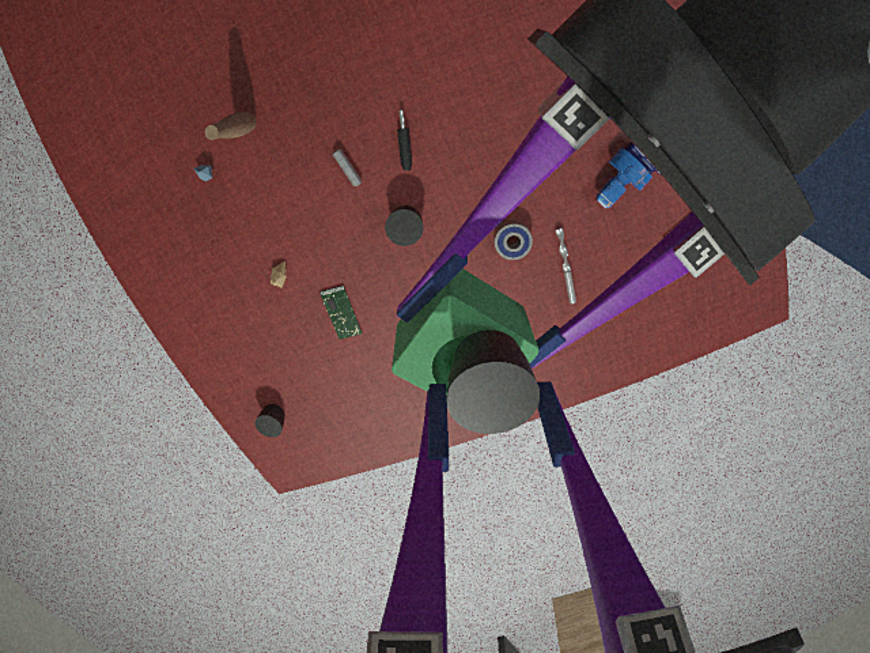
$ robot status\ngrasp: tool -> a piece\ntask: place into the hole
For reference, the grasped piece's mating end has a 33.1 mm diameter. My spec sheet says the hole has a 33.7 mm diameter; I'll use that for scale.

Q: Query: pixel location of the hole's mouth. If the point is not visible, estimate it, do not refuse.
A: [470, 368]
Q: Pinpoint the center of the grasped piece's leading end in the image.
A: [487, 358]
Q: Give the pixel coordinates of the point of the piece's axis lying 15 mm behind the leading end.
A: [490, 380]
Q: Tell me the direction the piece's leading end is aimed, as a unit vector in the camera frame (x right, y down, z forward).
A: [0.01, -0.52, 0.86]
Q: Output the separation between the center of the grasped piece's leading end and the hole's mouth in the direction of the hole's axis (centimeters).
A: 0.39
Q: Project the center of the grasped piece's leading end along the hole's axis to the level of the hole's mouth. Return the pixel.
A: [487, 353]
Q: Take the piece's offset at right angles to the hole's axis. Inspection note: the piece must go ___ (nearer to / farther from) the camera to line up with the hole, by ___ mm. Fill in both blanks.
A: Farther from, 6.4 mm
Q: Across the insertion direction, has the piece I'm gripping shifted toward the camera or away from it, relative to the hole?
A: It has shifted toward the camera.
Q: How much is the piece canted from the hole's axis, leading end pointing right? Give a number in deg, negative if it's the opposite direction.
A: +1
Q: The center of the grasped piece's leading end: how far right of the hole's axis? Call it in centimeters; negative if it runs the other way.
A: +0.78
